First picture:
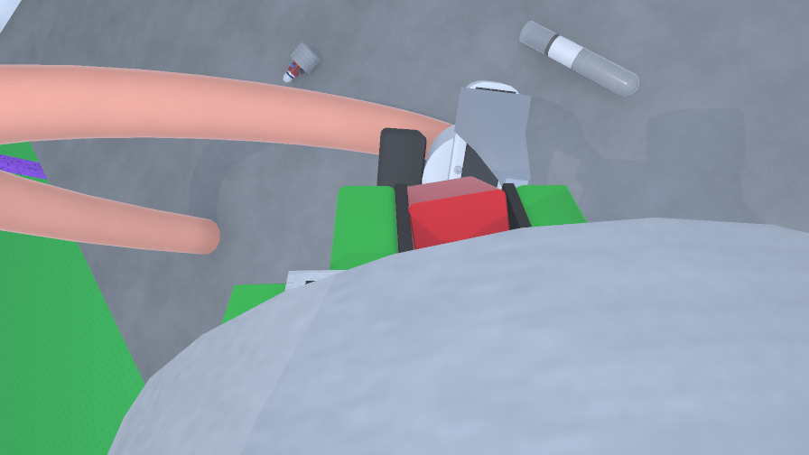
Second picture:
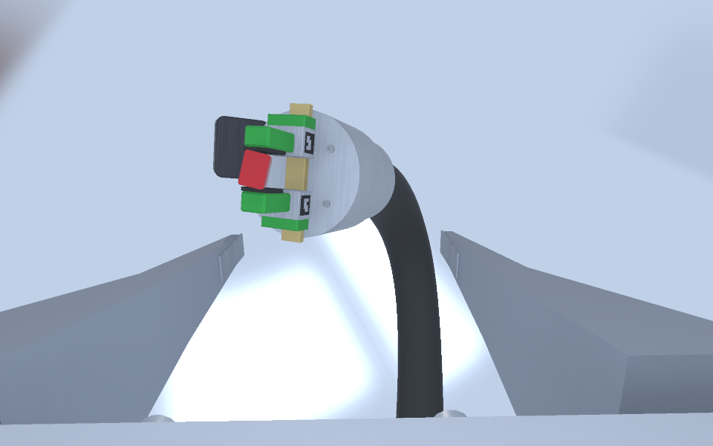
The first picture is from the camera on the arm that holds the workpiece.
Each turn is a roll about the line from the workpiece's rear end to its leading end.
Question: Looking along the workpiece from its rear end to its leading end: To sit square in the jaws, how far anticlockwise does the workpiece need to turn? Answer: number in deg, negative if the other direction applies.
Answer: -9
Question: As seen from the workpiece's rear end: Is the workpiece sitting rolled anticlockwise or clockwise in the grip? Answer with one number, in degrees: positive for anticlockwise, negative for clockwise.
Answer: +9
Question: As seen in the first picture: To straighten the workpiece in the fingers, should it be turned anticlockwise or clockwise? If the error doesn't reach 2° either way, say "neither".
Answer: clockwise
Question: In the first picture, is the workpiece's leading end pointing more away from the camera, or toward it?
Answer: away
